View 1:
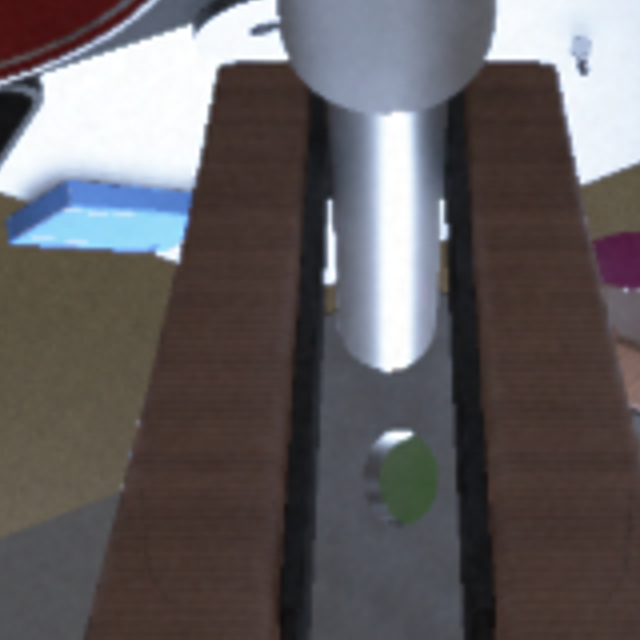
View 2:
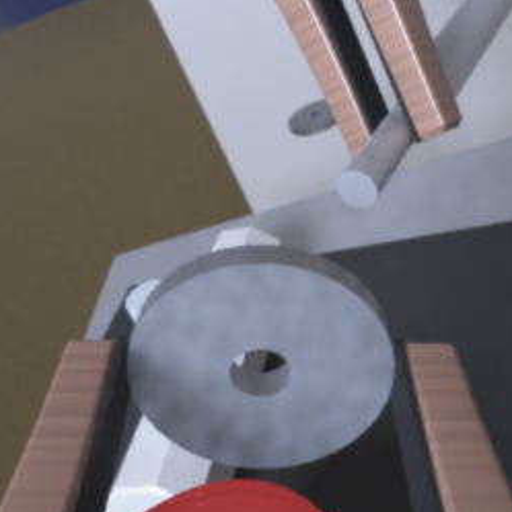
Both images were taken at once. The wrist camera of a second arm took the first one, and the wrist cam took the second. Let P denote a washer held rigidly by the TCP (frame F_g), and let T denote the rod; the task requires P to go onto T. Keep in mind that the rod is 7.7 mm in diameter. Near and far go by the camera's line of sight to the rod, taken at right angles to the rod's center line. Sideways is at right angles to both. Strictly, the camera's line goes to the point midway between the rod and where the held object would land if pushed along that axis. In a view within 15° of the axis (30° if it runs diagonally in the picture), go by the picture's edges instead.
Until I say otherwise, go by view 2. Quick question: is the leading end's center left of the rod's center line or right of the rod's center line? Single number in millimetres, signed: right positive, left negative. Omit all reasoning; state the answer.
2.1
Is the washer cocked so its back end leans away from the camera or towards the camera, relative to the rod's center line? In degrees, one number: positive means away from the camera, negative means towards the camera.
-14
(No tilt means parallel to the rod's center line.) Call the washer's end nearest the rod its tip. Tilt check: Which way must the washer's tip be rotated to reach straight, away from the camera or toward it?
The tip must be rotated 14° toward the camera.
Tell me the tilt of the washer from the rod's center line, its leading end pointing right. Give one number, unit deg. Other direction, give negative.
-22
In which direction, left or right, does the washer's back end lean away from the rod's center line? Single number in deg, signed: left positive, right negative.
-22
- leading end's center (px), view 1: (400, 477)
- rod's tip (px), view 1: (387, 317)
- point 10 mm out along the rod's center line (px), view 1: (387, 366)
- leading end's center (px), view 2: (260, 350)
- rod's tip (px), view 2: (356, 189)
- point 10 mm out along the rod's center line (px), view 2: (336, 217)
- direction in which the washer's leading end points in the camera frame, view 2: [0.01, -0.42, 0.91]
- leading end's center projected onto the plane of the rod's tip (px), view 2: (367, 194)
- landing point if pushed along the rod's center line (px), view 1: (403, 295)
